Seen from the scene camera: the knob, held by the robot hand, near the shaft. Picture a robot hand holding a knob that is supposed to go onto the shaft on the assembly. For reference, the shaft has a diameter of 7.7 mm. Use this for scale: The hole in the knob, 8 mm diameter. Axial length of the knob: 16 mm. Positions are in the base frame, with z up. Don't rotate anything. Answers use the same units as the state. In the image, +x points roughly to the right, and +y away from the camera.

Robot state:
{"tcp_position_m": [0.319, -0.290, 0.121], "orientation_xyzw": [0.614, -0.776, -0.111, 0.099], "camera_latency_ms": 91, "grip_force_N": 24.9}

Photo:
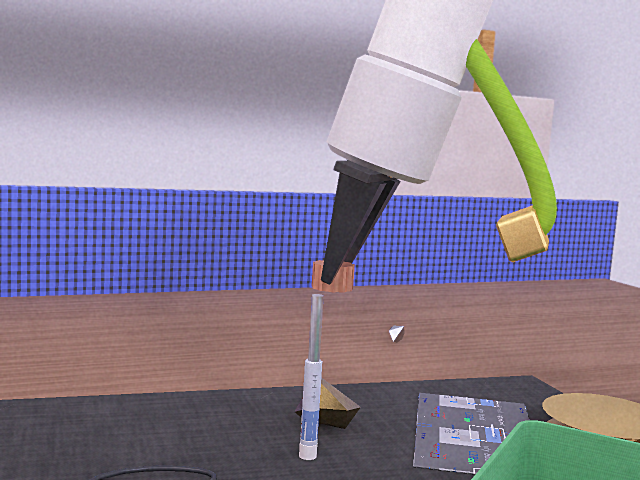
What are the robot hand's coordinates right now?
[0.319, -0.290, 0.121]
